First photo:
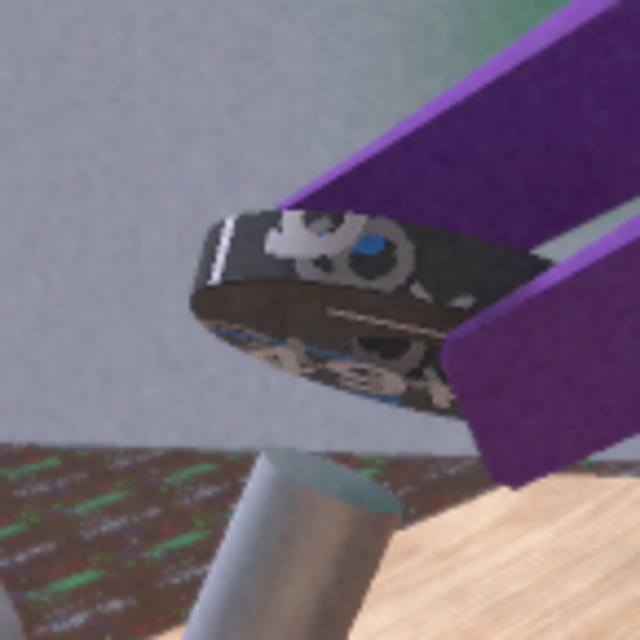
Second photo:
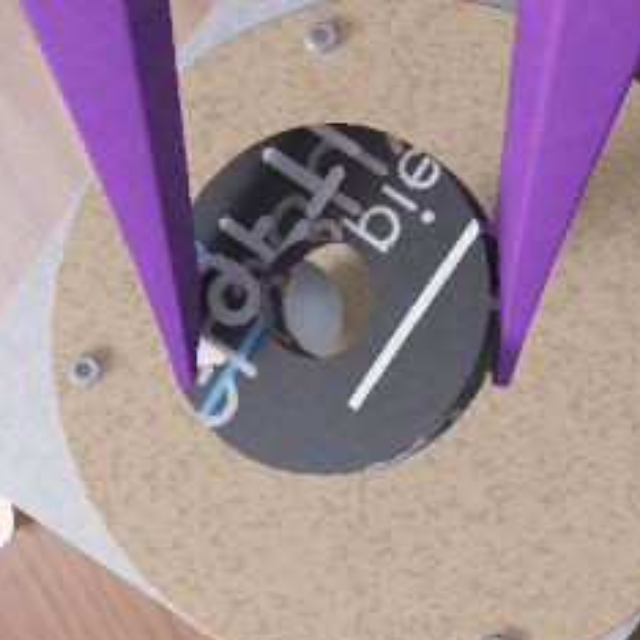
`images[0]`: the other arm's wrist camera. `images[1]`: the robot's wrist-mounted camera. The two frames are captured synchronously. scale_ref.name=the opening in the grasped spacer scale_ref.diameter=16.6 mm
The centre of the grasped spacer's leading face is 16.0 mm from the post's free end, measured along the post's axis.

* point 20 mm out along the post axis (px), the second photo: [283, 301]
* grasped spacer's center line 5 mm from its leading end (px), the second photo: [322, 298]

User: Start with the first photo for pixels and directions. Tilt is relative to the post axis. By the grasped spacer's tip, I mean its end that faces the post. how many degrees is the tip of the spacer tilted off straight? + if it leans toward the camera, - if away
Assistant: +23°

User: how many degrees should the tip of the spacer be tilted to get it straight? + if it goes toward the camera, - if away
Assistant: -23°
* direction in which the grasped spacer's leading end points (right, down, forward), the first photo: [-0.22, 0.95, -0.22]
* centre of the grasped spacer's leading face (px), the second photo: [338, 301]
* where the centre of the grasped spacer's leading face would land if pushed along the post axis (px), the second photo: [338, 307]
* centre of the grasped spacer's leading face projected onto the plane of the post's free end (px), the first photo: [362, 506]
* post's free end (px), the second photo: [289, 308]

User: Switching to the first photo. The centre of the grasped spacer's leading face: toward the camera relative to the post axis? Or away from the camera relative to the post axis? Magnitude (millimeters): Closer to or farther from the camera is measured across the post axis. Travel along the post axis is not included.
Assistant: toward, 6.4 mm

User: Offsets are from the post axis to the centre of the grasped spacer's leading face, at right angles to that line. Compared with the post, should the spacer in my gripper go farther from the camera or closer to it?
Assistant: It should go farther from the camera.

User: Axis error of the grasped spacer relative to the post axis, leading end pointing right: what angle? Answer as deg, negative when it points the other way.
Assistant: 10

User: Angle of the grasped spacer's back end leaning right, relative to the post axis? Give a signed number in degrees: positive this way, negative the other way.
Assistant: -10
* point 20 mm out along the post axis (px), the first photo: [410, 303]
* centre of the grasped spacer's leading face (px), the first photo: [425, 362]
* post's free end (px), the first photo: [333, 479]
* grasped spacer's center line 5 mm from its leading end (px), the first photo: [436, 315]
